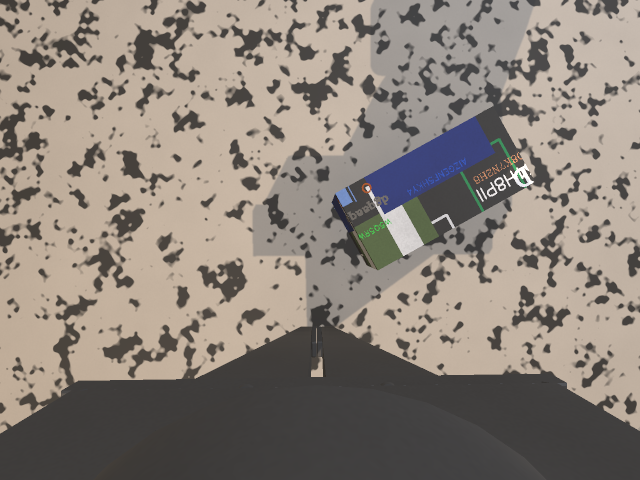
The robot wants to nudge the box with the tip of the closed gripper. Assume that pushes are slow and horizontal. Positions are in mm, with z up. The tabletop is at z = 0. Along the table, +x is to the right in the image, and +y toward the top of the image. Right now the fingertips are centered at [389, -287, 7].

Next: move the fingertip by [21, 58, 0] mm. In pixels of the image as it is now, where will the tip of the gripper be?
[357, 219]

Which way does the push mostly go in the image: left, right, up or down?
up

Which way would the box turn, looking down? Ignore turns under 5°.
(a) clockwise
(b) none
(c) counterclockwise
a
